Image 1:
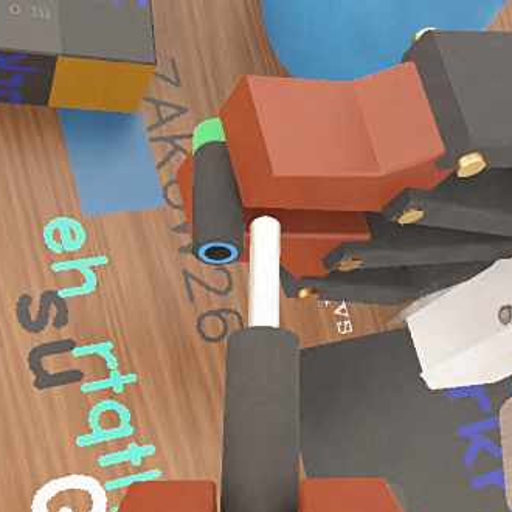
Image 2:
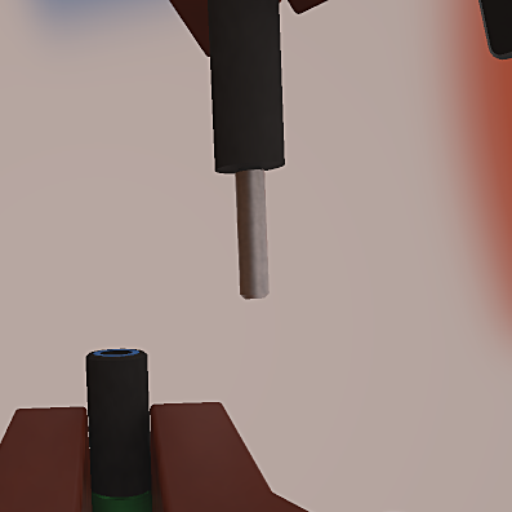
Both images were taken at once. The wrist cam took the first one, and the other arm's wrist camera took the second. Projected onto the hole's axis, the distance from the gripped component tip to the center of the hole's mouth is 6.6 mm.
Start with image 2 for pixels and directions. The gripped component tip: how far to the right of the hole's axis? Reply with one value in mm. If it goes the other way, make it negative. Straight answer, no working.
19.3

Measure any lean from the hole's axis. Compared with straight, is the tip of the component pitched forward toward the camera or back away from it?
The tip is pitched forward toward the camera.

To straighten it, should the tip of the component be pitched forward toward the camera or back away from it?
The tip should be pitched back away from the camera.

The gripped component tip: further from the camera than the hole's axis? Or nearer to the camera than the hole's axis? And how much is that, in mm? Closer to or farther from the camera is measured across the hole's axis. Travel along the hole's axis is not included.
4.5 mm further

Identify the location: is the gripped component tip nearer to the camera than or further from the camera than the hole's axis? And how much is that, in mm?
4.5 mm further

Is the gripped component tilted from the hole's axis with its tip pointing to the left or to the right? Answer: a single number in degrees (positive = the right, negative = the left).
1

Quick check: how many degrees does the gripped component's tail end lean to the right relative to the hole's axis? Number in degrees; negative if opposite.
-1

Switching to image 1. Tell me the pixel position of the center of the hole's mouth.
[218, 253]

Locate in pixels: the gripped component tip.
[265, 222]

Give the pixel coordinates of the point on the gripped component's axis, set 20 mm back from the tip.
[262, 355]

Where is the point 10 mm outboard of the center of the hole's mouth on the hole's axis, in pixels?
[217, 307]

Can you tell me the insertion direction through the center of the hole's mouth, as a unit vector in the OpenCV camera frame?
[0.00, -0.93, 0.36]

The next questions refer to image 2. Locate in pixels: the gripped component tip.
[254, 298]

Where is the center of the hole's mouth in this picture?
[116, 352]

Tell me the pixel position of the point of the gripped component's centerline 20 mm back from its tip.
[248, 153]

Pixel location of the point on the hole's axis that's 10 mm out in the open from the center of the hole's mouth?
[113, 280]

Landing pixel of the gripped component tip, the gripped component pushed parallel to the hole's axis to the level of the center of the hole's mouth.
[255, 345]

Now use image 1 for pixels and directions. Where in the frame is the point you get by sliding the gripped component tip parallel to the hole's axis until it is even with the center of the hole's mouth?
[264, 182]

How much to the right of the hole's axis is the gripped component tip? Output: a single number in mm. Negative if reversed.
7.1

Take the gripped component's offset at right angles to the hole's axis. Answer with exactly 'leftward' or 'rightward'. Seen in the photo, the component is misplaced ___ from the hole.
rightward
